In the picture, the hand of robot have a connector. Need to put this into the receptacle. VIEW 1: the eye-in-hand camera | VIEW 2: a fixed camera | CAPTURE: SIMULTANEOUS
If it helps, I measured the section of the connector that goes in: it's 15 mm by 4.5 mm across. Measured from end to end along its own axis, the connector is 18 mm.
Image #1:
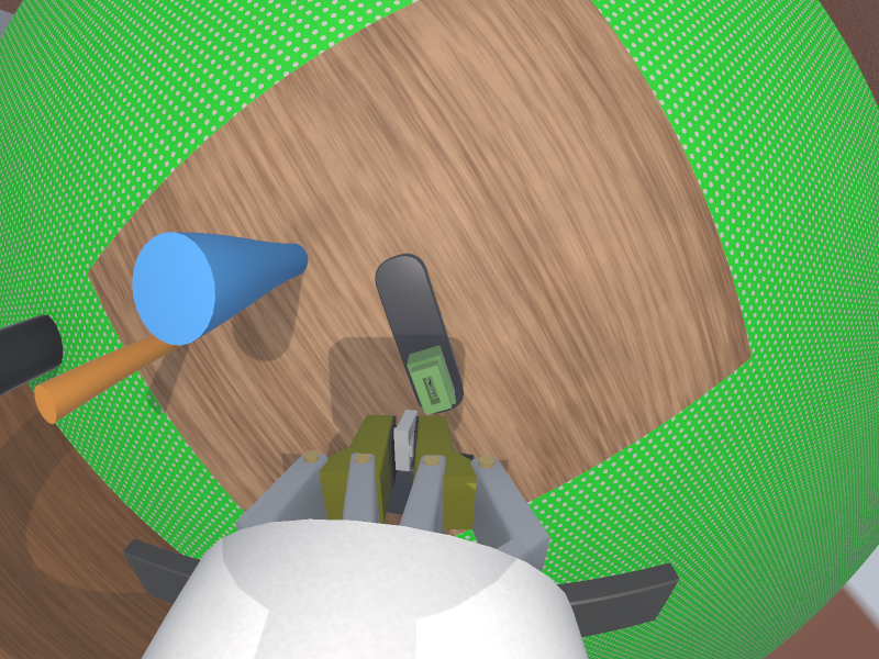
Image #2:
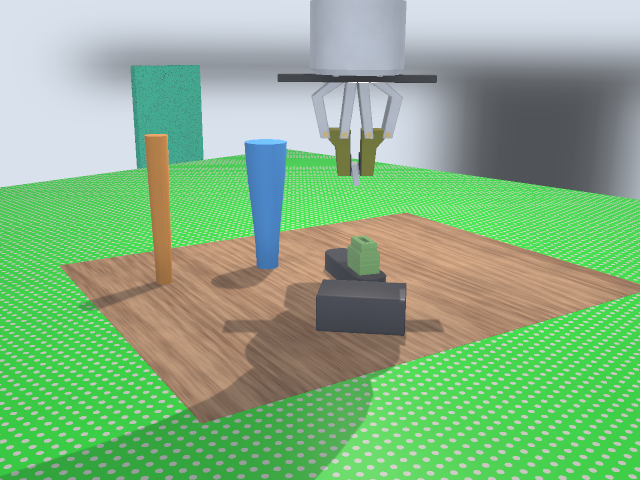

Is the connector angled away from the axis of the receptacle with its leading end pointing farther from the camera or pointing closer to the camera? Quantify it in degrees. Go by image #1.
Closer, 1°
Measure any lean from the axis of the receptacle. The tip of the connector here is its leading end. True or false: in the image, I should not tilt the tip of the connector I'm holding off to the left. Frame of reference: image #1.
False
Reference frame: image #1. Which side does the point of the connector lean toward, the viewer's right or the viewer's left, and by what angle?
The viewer's right, 8°
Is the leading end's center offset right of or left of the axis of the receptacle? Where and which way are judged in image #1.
Left
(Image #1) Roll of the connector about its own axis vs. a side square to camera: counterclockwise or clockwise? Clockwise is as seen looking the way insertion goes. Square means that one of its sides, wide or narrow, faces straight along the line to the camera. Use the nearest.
Counterclockwise
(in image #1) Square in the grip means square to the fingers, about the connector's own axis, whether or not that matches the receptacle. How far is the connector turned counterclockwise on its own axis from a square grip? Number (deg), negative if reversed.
0
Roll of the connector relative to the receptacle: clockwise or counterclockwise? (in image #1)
Clockwise
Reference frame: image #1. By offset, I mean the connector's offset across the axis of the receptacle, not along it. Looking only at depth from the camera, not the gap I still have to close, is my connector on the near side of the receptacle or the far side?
It's on the near side.
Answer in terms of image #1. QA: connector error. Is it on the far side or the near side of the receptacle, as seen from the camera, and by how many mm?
Near side, 4.1 mm
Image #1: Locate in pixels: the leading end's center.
[412, 427]
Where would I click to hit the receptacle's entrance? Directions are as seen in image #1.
[431, 390]
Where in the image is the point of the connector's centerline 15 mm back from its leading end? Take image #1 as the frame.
[403, 447]
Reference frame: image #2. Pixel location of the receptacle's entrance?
[363, 239]
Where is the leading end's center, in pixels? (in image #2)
[356, 184]
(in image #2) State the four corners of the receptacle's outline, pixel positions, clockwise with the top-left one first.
[357, 237], [362, 237], [370, 241], [364, 242]
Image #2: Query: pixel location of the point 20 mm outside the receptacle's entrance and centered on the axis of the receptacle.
[364, 216]
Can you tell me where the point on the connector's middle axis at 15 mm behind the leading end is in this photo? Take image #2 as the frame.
[354, 166]
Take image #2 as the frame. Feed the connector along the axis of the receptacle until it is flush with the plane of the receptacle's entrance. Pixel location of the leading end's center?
[355, 238]
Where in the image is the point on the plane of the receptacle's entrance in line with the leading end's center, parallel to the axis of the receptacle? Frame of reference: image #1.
[417, 382]
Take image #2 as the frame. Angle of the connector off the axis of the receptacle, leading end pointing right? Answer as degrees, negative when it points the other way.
8
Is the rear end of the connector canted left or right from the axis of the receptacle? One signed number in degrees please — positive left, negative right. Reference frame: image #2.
8
